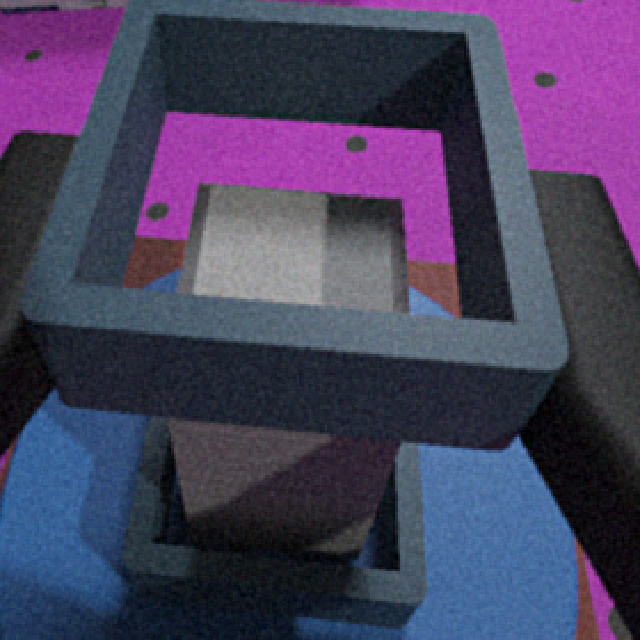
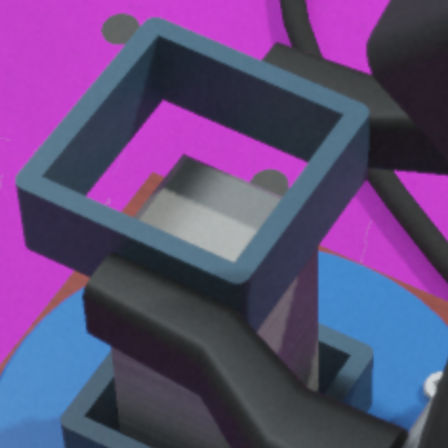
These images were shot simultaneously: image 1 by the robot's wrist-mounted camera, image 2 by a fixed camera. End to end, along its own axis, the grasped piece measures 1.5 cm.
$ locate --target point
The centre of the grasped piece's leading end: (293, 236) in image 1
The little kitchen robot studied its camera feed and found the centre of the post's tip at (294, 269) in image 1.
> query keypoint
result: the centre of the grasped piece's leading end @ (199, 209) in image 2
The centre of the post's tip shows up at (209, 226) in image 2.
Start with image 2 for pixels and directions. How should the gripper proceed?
It's lined up and straight, so slide it straight on.

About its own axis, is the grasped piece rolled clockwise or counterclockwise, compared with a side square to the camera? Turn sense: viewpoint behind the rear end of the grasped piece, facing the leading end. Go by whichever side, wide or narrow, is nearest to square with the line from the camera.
Clockwise
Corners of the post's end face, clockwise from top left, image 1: (211, 185), (388, 200), (396, 372), (182, 352)
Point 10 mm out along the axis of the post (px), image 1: (298, 211)
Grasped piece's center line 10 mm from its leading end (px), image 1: (297, 173)
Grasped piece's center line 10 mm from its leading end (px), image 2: (196, 166)
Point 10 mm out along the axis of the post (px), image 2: (207, 185)
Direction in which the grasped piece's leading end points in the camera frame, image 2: [-0.08, 0.59, 0.80]
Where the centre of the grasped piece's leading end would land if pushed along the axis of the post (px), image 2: (200, 224)
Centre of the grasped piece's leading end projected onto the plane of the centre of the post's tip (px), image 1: (292, 256)
